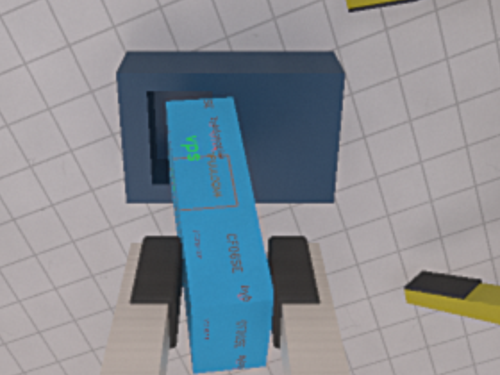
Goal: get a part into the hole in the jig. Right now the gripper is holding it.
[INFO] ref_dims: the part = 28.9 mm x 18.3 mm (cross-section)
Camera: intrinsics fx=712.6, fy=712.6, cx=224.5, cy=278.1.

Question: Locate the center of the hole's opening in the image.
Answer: [181, 139]

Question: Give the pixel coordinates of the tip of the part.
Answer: [199, 139]

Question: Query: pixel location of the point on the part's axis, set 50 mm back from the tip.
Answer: [221, 277]

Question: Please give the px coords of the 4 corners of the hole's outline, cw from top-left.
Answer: [146, 90], [212, 90], [213, 184], [151, 184]

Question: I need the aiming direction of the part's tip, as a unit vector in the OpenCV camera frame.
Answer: [-0.13, -0.80, 0.59]

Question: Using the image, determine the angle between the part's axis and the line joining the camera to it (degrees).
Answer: 42°

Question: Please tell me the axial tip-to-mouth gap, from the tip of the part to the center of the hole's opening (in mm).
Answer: 16.8 mm

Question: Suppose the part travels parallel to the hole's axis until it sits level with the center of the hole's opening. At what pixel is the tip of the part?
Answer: [201, 120]

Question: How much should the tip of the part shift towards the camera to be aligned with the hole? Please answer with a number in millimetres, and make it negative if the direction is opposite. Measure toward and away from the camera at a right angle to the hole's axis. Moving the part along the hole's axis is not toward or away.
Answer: -6.9

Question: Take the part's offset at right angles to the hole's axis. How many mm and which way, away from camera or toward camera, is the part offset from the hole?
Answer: 6.9 mm toward the camera.

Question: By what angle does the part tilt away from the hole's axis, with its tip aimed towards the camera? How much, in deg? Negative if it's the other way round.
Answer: +21

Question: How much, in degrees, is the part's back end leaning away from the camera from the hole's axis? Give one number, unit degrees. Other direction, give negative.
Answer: +21

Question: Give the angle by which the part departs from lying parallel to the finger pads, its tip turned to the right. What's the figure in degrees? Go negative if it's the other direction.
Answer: -7

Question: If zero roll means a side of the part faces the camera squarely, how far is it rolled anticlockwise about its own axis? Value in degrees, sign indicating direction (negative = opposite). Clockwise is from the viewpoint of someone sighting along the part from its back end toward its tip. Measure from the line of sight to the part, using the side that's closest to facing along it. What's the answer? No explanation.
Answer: -7

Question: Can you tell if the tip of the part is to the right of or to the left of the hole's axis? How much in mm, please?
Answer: right, 5.6 mm

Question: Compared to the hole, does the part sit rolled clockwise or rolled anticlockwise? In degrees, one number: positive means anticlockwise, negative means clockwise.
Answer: 0

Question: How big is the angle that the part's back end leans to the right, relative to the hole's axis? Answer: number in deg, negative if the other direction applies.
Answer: +10

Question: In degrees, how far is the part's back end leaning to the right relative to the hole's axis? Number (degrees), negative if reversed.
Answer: +10
